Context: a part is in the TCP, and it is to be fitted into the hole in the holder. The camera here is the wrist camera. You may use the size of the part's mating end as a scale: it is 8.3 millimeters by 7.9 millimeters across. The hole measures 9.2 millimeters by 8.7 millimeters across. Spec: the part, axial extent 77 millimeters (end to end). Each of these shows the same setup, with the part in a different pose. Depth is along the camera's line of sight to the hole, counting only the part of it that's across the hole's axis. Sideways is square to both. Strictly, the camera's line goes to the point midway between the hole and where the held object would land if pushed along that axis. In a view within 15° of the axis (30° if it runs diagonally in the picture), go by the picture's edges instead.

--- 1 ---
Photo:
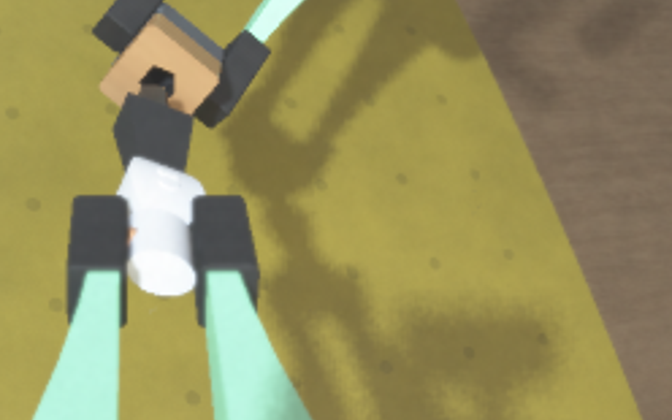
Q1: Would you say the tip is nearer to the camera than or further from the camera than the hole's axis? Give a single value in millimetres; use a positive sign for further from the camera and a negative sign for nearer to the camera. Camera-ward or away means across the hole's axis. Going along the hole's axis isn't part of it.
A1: -0.1
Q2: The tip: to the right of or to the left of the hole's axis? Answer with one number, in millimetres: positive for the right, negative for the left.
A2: 0.0
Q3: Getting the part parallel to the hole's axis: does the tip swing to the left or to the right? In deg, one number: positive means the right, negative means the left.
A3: +9
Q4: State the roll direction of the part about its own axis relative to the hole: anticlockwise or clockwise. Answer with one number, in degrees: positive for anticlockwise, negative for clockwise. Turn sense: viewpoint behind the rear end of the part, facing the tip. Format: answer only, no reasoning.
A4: +16
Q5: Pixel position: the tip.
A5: (151, 99)
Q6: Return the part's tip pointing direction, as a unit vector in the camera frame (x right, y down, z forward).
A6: [-0.01, -0.45, 0.89]

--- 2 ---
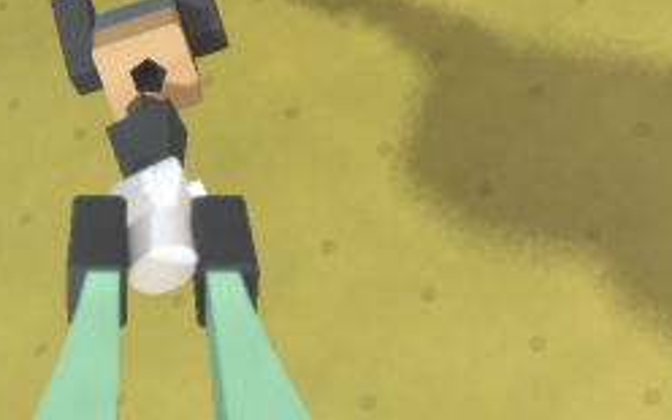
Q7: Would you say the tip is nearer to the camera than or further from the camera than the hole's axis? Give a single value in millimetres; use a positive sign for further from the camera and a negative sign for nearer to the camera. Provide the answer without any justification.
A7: +4.0
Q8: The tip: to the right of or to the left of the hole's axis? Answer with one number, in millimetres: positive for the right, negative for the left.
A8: -1.6
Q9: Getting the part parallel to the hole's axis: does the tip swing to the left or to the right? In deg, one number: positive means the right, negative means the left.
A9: +1
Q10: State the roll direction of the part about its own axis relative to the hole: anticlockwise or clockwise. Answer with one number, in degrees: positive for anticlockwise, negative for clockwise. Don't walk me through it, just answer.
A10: +8
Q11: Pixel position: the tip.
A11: (144, 108)
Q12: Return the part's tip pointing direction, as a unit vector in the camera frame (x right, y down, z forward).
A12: [-0.04, -0.42, 0.91]

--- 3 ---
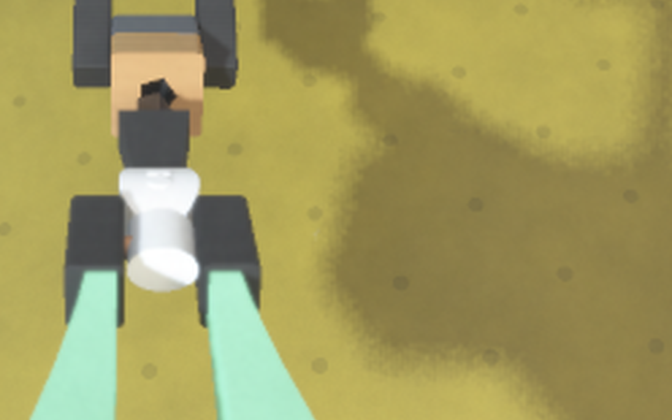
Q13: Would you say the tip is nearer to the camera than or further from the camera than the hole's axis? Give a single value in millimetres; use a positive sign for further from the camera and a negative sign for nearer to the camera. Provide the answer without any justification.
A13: +0.7
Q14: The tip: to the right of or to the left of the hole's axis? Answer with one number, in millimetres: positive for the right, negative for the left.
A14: -1.1
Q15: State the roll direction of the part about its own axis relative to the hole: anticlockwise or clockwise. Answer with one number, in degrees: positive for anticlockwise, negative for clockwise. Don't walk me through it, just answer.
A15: 0
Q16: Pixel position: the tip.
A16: (152, 108)
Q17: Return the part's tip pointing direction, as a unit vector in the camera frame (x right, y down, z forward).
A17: [-0.01, -0.42, 0.91]

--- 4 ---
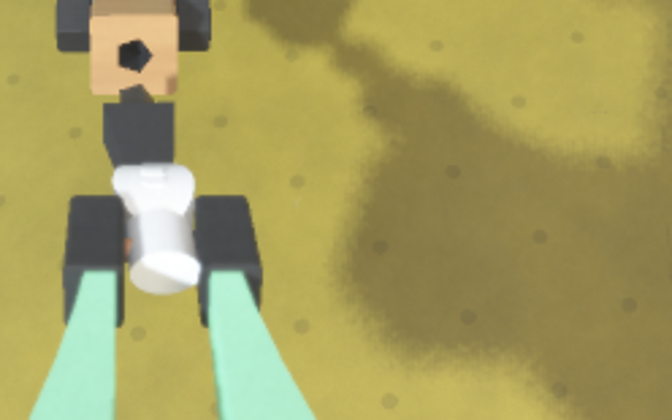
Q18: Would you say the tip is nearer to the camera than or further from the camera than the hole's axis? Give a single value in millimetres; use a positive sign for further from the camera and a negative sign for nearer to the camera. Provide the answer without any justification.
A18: +1.4
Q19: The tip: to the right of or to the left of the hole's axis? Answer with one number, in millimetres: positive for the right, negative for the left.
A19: +0.1
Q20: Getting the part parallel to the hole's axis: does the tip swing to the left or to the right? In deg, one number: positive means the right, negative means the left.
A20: +3
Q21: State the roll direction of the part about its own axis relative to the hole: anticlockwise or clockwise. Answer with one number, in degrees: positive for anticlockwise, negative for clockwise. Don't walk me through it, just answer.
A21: -1
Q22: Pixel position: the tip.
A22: (135, 99)
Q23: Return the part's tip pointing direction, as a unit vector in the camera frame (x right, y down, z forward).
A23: [-0.07, -0.45, 0.89]

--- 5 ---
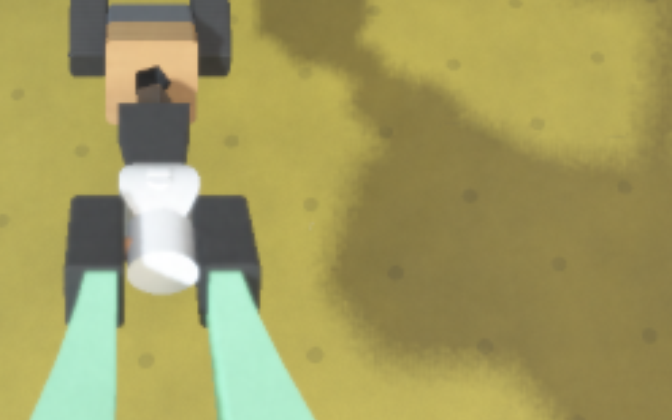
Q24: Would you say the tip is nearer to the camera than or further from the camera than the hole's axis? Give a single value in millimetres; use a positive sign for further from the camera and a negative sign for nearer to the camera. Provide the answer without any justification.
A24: 0.0
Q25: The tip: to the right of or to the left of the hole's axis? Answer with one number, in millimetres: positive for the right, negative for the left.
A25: 0.0
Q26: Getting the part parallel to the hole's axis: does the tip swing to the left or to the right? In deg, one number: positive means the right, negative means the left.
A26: 0
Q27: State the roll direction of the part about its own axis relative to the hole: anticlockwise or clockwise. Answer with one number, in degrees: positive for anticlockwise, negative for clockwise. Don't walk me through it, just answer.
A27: 0
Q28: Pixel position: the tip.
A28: (152, 99)
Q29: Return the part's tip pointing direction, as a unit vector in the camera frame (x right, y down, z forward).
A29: [-0.01, -0.45, 0.89]
